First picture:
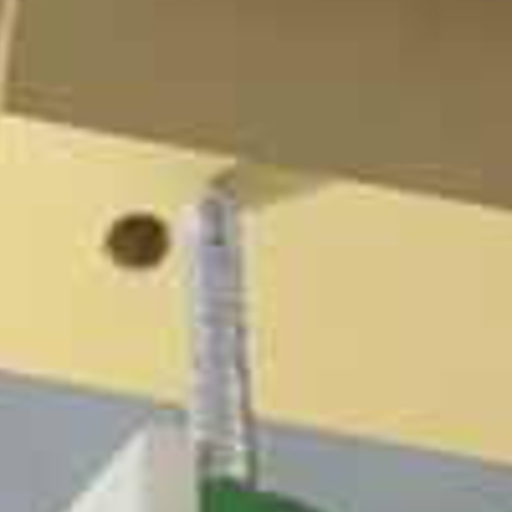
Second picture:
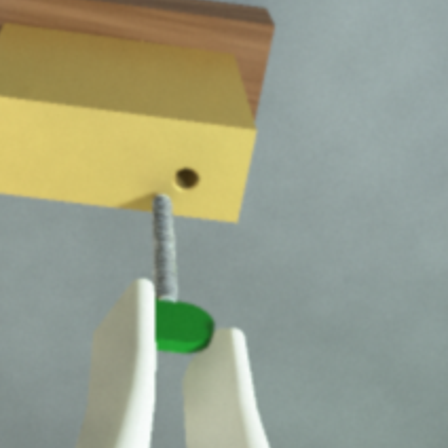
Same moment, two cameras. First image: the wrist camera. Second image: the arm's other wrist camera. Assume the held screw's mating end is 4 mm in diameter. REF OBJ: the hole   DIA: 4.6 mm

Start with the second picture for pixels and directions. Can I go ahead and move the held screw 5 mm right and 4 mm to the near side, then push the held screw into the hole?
Yes. It's already straight, so go ahead.
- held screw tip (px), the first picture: x=211, y=210
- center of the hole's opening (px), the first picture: x=140, y=244
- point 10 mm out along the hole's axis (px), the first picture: x=139, y=316
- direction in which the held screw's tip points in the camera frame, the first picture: [0.00, -0.40, 0.92]
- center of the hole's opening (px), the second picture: x=185, y=179
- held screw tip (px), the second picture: x=161, y=202
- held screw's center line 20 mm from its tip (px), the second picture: x=164, y=257
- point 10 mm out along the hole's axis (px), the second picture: x=188, y=204
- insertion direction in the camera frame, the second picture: [0.00, -0.40, 0.92]
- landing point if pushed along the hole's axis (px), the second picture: x=161, y=198
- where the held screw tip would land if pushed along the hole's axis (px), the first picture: x=210, y=198
